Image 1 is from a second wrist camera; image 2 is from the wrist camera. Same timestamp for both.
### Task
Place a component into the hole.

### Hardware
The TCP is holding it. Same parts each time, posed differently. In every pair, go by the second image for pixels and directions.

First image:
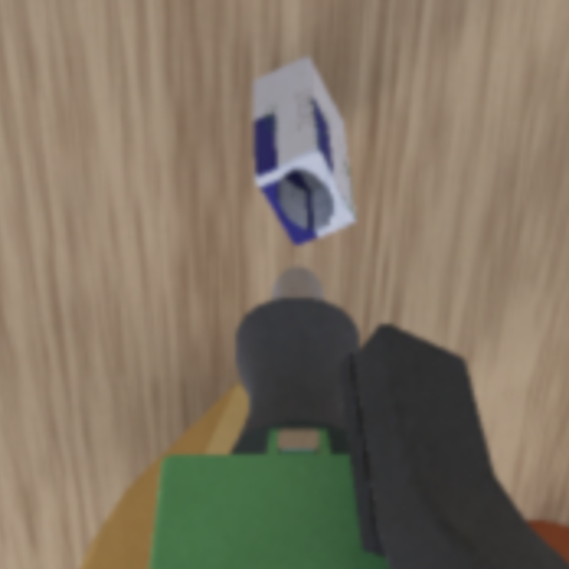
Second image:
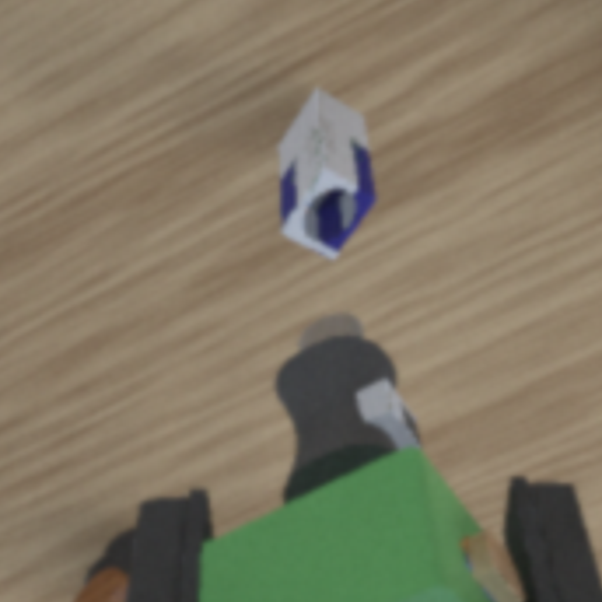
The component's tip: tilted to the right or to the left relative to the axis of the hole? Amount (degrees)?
left, 2°
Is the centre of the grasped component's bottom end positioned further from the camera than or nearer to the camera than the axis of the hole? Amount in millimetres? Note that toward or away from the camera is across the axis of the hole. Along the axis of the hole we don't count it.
further, 3.3 mm
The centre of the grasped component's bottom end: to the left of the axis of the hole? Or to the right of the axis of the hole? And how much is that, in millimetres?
left, 1.4 mm

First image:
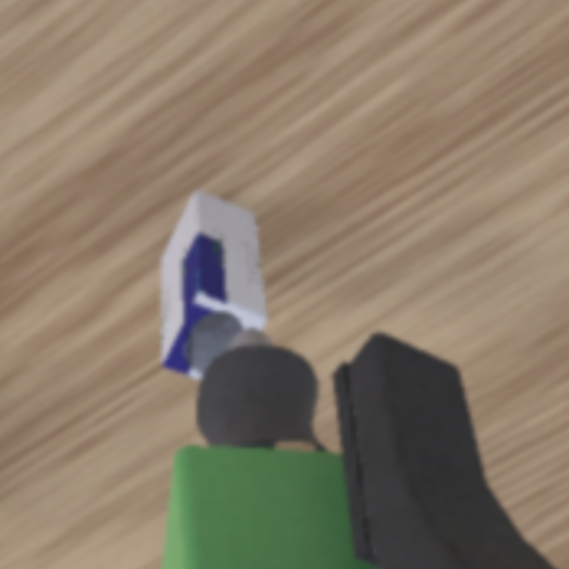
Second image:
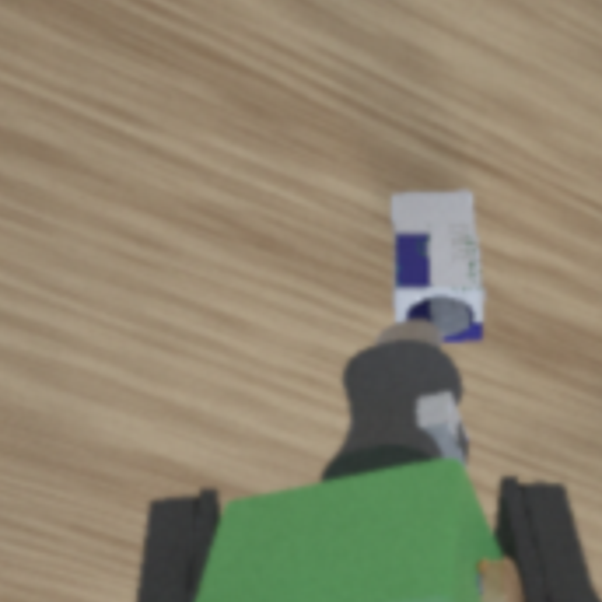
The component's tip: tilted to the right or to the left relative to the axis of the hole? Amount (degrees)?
right, 6°
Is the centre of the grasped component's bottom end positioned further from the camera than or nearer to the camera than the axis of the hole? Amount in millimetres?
nearer, 2.7 mm
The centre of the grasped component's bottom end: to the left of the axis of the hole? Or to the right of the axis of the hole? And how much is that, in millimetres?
left, 4.7 mm

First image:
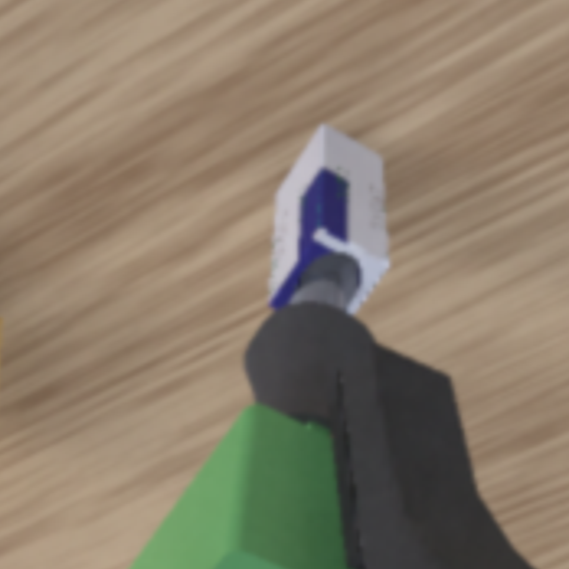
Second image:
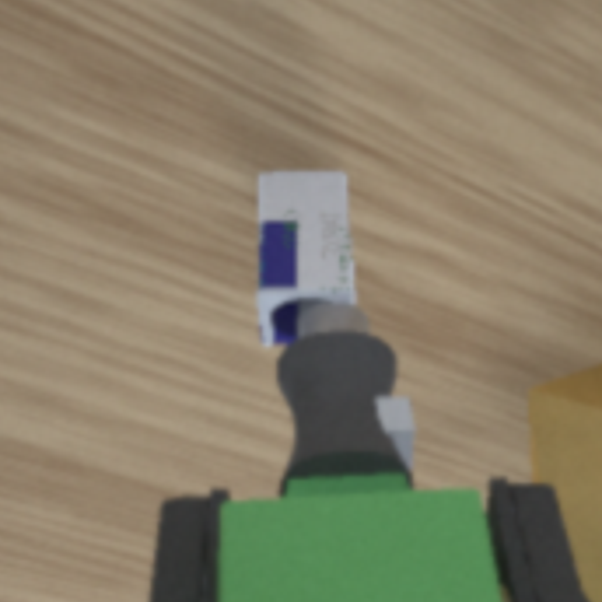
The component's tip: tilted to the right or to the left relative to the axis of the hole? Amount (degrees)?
left, 1°
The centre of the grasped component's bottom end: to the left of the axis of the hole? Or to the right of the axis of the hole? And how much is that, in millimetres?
right, 3.7 mm

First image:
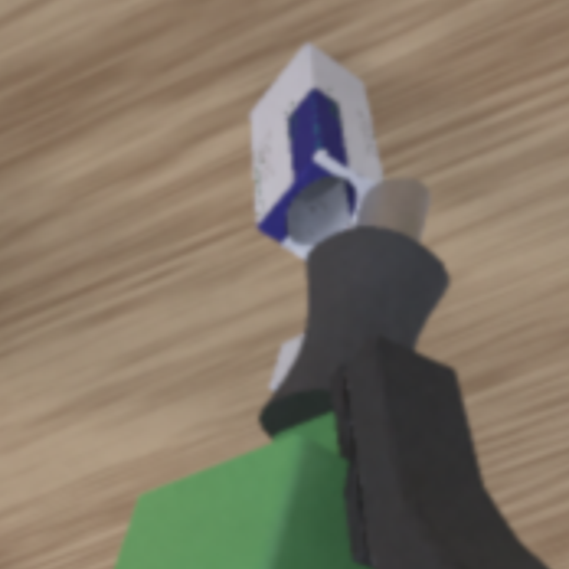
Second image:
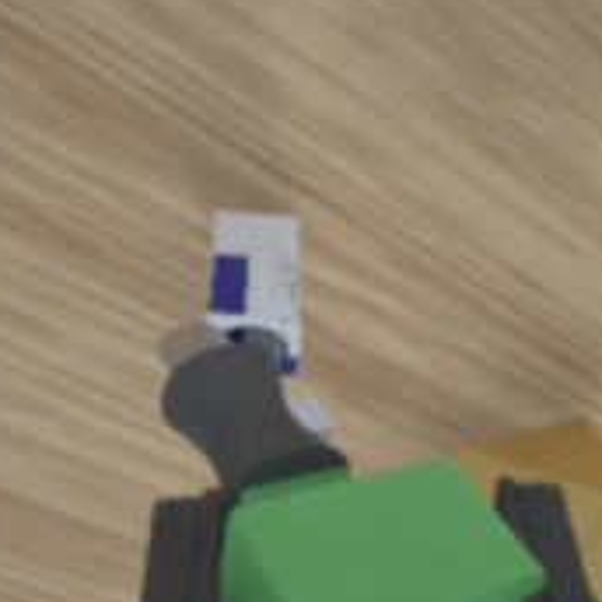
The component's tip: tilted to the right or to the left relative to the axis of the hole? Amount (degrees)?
left, 26°
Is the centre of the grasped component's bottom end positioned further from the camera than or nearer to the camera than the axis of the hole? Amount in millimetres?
nearer, 3.6 mm
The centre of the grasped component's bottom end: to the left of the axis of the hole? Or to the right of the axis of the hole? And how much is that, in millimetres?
left, 8.8 mm

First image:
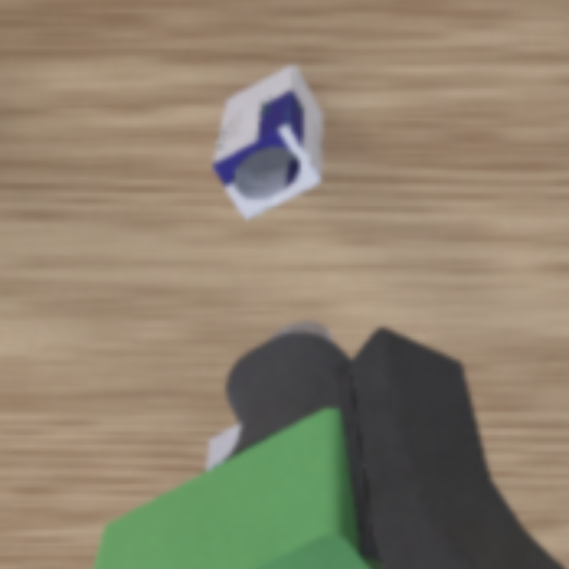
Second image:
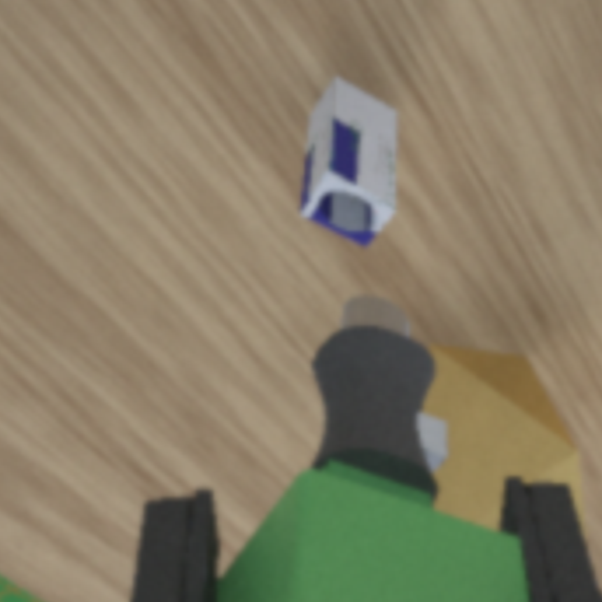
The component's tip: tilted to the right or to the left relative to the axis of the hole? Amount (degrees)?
0°
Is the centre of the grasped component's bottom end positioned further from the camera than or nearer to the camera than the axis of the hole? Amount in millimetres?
nearer, 9.5 mm
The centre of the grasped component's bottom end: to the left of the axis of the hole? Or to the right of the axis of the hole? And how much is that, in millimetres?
right, 5.2 mm

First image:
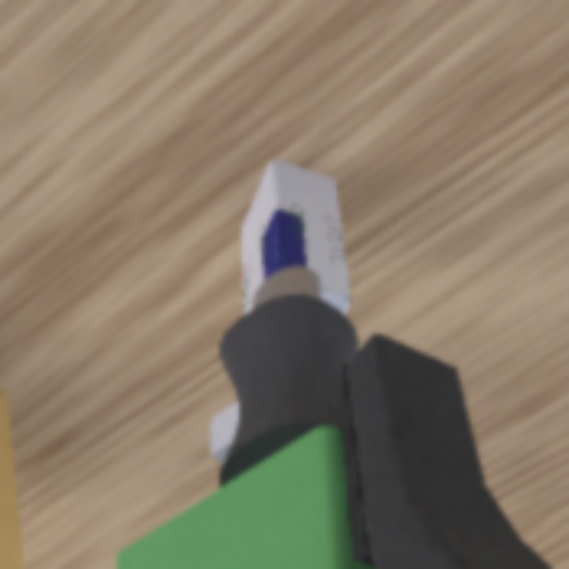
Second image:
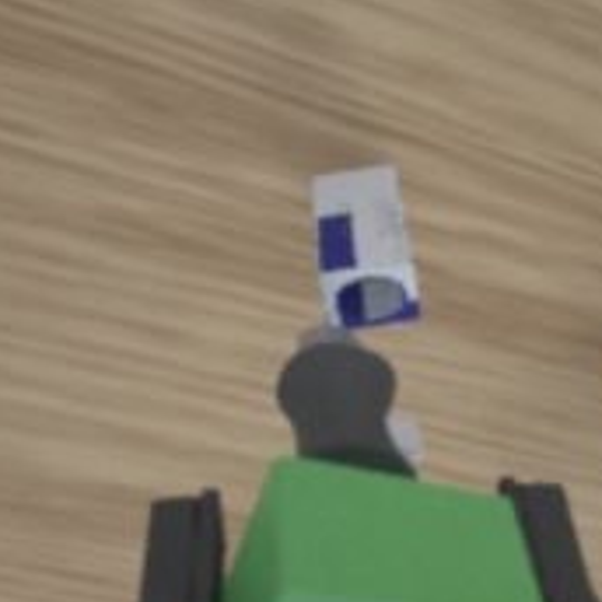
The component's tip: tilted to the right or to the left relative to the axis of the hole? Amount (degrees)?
left, 2°
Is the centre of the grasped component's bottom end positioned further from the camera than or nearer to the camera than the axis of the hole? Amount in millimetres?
further, 5.0 mm
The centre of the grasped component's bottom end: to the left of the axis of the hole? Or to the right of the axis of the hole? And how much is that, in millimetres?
left, 6.6 mm
